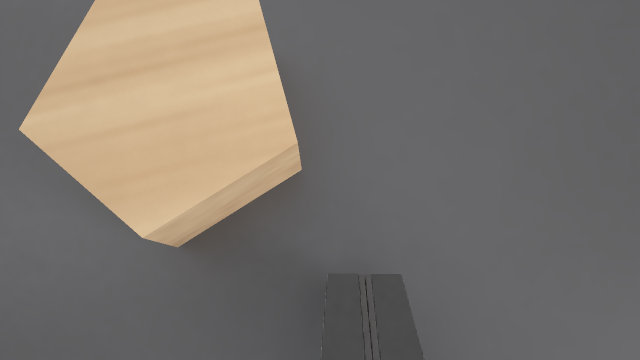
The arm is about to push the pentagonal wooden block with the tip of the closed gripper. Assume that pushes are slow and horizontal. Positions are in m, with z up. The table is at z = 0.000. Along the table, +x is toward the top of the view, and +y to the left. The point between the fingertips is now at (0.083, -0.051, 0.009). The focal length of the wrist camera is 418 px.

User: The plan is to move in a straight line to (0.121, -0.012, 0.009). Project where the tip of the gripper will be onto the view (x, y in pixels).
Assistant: (207, 139)

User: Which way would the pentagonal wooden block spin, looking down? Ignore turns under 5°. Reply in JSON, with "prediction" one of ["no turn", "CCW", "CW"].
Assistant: {"prediction": "no turn"}
